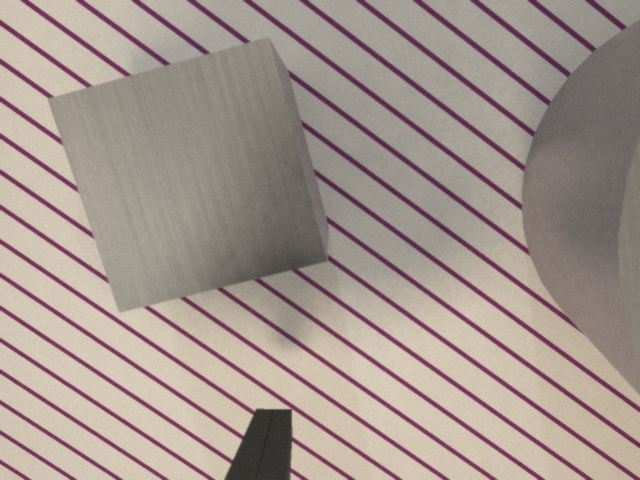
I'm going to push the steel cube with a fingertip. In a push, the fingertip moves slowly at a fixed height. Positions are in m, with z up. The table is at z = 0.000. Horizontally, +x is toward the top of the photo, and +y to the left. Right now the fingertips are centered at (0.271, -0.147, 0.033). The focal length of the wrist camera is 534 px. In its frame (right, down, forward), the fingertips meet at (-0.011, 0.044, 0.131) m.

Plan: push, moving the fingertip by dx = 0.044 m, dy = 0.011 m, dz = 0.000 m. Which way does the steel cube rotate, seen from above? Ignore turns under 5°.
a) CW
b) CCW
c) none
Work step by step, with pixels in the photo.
The push goes from (274, 419) to (226, 243).
In the photo, it goes mostly up.
The center of mass is at (214, 175). Projected to the push's height, it's at (205, 177).
The push's line passes through the center of mass.
Pushing up, through the center of mass, slides it with almost no turn.
Answer: c
